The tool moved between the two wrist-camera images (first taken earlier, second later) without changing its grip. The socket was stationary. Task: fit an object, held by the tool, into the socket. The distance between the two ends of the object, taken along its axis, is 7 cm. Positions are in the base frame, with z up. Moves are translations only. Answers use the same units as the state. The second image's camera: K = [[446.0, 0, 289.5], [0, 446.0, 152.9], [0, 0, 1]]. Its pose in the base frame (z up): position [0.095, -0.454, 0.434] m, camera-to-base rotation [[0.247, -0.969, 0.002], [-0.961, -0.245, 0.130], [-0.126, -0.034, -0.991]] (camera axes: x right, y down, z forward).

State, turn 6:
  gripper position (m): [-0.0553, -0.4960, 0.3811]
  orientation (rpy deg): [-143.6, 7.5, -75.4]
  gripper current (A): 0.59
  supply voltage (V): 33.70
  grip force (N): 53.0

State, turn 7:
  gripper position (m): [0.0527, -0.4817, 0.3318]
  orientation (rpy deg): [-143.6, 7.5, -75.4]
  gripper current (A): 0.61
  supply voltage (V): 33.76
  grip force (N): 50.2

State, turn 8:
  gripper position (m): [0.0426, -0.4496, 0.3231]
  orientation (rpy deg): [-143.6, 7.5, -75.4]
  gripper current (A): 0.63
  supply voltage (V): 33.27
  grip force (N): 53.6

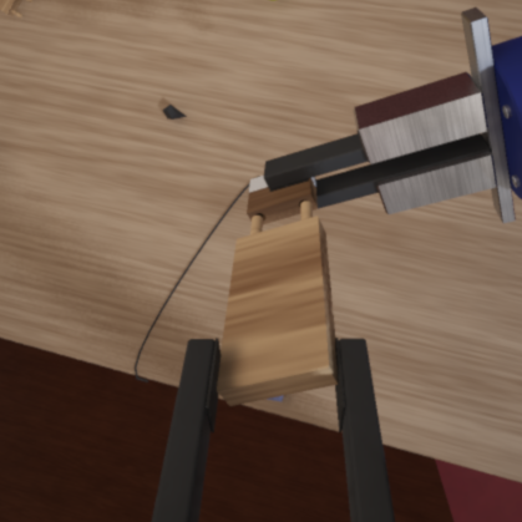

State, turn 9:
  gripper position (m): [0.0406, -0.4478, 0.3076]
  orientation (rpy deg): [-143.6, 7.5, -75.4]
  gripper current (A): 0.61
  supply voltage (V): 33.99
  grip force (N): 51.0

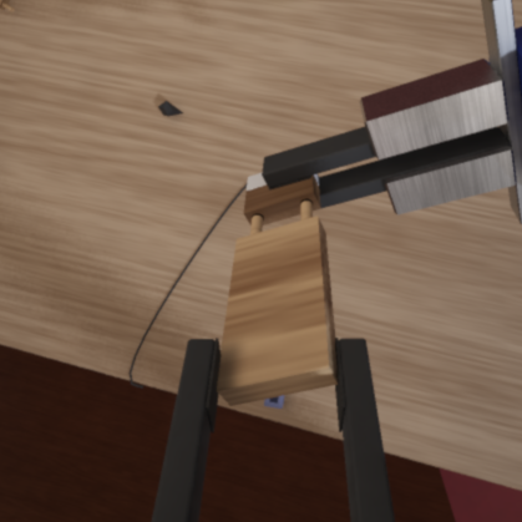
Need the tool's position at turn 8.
[0.0426, -0.4496, 0.3231]

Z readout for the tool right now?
0.3076

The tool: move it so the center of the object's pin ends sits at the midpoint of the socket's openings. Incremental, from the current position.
[0.0002, -0.0001, -0.0001]
